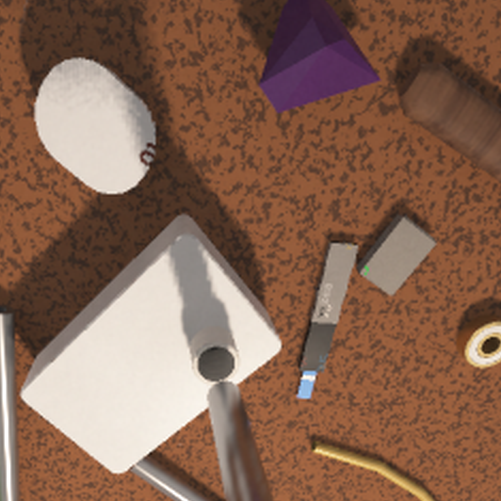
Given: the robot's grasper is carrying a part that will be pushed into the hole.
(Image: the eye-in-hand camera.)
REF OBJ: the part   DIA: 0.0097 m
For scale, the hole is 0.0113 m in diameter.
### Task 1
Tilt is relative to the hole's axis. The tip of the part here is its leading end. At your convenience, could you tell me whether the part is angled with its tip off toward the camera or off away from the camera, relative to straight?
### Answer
Away

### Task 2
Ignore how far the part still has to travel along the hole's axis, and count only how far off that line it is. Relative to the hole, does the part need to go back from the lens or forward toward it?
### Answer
Forward toward the lens, 5 mm.

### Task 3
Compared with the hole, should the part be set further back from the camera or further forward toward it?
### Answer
Further forward

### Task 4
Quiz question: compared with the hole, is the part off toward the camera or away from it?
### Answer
Away from it
